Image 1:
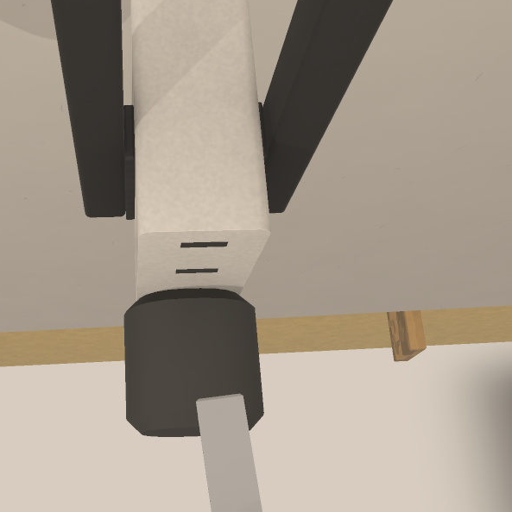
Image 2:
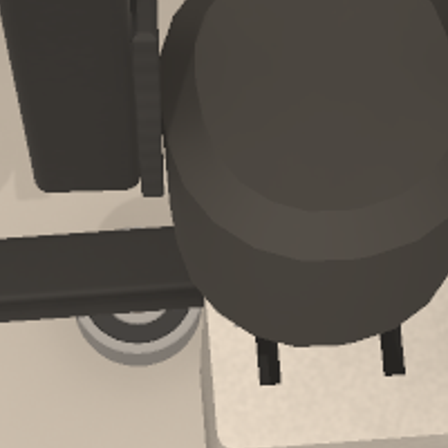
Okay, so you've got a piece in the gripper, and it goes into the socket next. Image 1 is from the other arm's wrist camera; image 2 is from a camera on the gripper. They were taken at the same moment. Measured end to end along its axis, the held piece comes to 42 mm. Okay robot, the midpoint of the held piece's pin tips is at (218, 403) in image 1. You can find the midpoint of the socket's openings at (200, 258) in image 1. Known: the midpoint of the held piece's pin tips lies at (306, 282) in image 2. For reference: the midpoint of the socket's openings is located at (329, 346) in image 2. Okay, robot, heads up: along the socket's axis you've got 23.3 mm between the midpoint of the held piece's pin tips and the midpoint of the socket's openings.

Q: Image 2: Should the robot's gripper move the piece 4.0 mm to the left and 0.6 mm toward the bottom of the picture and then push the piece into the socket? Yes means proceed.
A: No. That move goes the wrong way. Tilt the piece's back end 5 degrees toward the bottom of the picture, pivoting on its tip. Twist it 6 degrees clockwise, as seen from its back end. Shift the piece 4.0 mm to the right and 0.6 mm toward the bottom of the picture. Then slide it straight in.
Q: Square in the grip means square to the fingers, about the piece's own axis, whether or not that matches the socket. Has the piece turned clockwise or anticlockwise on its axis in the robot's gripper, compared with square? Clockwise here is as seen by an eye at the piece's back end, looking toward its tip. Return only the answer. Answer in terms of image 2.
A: anticlockwise
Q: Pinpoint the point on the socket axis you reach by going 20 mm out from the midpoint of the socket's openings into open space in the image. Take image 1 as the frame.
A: (208, 385)
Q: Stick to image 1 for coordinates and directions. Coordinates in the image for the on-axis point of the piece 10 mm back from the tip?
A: (229, 476)
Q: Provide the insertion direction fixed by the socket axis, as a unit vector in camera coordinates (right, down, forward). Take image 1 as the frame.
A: [-0.03, -0.94, 0.33]
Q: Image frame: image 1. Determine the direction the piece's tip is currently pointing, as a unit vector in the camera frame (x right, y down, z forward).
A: [-0.12, -0.93, 0.35]
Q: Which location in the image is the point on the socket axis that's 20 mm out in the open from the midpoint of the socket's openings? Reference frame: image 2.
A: (347, 297)
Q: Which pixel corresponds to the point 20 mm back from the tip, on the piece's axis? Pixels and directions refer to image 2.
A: (314, 198)
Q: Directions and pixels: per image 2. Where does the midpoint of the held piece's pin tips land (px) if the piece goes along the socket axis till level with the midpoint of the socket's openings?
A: (290, 341)
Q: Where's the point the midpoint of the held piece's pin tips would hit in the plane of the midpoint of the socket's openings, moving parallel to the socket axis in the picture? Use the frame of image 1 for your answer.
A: (208, 250)
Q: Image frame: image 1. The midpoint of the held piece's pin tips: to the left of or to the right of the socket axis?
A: right
